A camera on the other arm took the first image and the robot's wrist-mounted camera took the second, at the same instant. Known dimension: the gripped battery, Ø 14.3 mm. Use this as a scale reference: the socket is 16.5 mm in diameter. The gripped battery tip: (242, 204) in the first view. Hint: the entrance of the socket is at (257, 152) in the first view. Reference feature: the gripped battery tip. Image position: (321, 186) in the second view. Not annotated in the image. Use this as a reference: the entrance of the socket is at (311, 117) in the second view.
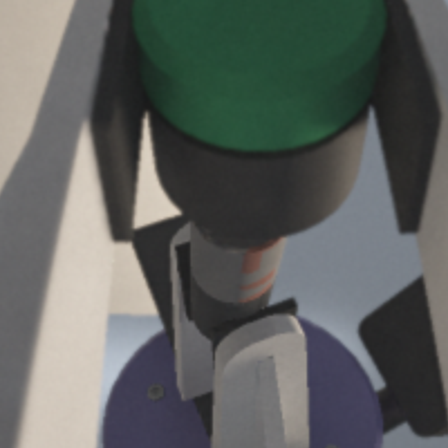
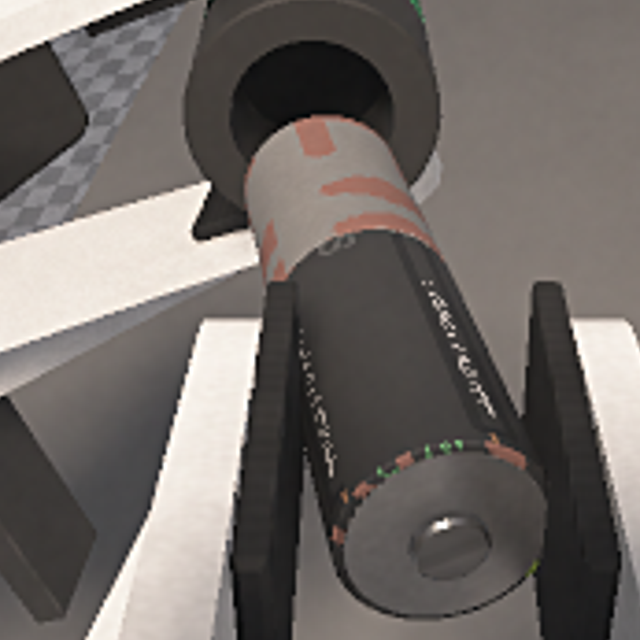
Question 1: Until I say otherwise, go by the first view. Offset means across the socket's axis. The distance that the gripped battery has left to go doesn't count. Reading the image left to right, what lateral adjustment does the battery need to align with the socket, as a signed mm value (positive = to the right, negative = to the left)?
+1.9 mm
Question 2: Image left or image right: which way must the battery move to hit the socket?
Image right
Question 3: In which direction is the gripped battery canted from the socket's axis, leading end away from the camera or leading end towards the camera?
Towards
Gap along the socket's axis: 12.3 mm
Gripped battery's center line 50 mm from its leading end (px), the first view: (228, 310)
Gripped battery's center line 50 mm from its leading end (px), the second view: (447, 539)
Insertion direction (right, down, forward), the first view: [-0.02, -0.69, -0.72]
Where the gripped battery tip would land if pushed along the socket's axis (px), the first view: (241, 151)
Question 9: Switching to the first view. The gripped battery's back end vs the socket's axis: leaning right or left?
Left
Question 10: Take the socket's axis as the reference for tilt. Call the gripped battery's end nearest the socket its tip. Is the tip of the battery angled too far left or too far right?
Too far right
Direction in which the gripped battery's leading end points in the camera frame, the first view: [0.04, -0.58, -0.81]
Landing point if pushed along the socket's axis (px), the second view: (321, 133)
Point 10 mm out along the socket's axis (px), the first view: (256, 196)
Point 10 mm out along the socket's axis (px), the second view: (311, 159)
